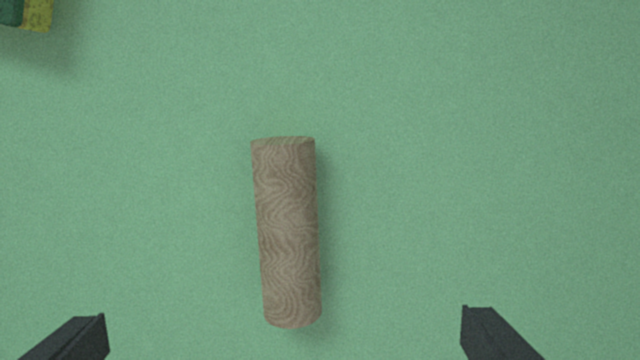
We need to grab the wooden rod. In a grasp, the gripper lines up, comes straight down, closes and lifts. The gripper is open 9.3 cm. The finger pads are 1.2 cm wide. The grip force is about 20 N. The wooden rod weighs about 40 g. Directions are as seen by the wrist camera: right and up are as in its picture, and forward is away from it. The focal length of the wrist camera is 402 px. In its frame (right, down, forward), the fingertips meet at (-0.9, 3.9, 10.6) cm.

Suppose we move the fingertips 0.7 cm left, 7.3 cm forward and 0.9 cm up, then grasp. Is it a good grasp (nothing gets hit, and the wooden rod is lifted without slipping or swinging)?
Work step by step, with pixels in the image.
Open fingertips: (177, 249) and (387, 245)
Their height above the table: 3.8 cm
Way in: clear.
Between the pads: nothing. They close 0.7 cm short of it.
Answer: No
